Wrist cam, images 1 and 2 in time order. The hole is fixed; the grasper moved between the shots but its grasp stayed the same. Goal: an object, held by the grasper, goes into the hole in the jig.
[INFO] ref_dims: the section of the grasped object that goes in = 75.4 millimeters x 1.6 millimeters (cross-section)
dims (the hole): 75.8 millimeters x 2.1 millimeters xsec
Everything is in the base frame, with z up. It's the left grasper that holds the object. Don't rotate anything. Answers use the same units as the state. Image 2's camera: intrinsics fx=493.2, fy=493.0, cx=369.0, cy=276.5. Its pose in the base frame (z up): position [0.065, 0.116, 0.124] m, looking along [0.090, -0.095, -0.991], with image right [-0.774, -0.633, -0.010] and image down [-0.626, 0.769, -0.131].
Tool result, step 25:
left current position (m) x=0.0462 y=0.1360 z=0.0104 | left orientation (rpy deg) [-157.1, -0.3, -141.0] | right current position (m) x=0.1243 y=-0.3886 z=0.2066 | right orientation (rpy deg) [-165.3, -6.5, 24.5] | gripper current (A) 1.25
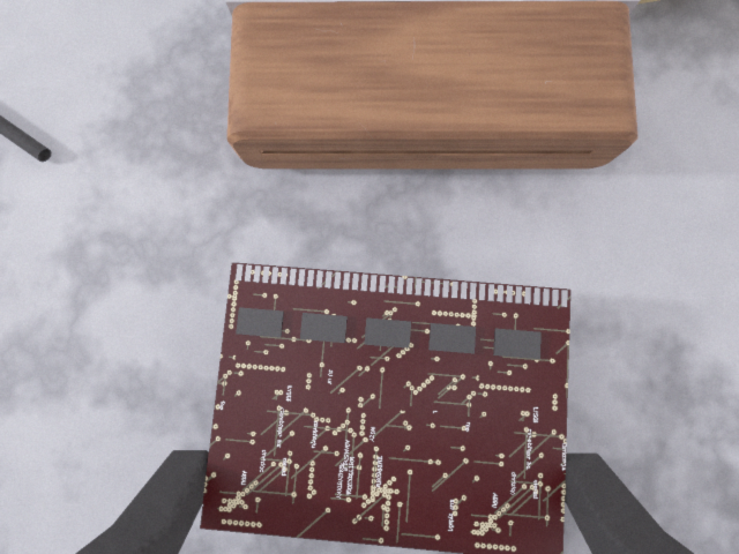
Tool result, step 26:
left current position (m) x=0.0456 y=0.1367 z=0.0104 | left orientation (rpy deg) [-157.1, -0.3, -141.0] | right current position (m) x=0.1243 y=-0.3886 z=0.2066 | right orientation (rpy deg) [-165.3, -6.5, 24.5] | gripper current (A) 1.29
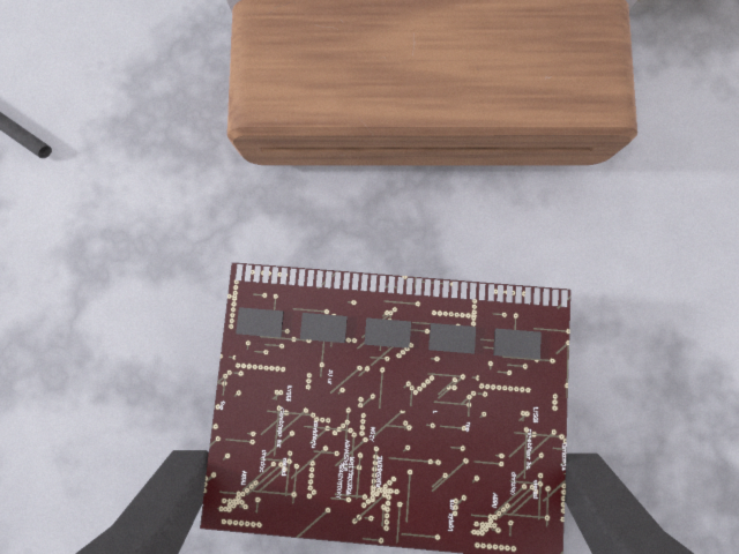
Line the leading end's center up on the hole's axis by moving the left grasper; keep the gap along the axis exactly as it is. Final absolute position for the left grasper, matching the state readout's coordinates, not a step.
x=0.0408 y=0.1328 z=0.0109

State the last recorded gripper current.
1.29 A
